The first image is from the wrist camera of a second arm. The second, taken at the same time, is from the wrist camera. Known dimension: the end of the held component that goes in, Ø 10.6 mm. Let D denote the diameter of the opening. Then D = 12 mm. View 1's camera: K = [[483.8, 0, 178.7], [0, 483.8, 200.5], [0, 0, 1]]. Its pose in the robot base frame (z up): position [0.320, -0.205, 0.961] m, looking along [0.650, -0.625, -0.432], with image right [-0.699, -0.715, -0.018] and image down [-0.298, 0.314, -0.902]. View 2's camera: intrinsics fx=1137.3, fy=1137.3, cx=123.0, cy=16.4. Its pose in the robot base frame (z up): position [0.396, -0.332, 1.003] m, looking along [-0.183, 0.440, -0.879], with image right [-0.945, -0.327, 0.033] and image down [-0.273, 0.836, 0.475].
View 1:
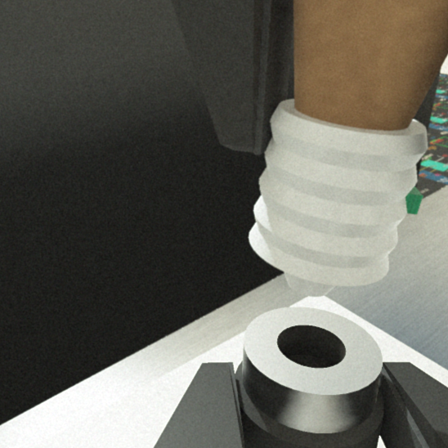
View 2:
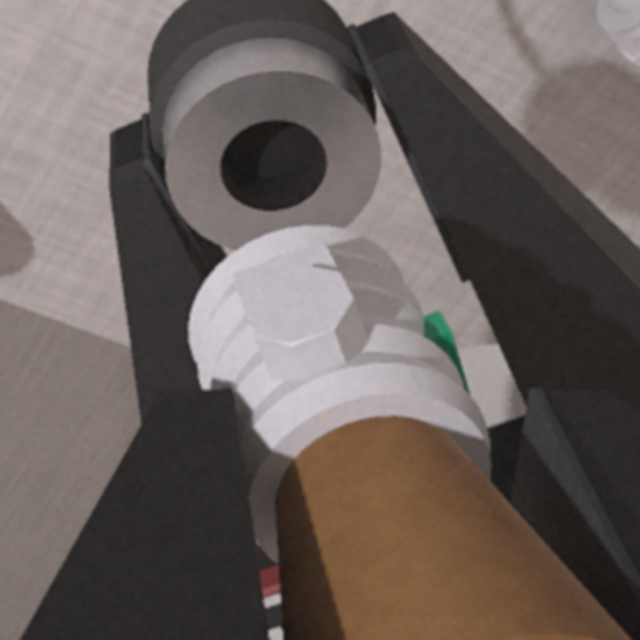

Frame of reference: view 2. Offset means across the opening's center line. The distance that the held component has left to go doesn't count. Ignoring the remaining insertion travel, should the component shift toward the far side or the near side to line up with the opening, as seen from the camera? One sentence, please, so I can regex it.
It should shift toward the near side.
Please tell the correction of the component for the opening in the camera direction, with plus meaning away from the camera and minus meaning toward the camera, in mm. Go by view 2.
-4 mm
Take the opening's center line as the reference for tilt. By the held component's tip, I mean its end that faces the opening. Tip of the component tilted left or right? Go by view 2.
Left
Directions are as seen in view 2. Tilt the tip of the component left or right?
Right
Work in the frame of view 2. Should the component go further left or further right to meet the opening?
right
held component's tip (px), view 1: (307, 285)
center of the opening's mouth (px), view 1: (310, 345)
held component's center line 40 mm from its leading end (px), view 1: (372, 26)
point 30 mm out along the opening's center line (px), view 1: (327, 188)
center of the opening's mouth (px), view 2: (273, 166)
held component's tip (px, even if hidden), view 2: (280, 275)
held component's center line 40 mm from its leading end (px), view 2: (424, 622)
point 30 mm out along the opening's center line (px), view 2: (316, 351)
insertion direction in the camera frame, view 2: [-0.01, -0.42, 0.91]
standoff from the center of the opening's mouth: 0.014 m
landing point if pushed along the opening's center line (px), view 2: (263, 195)
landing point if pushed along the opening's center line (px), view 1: (300, 356)
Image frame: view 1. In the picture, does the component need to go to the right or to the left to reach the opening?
It needs to go to the right.
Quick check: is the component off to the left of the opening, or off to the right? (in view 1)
It's off to the left.
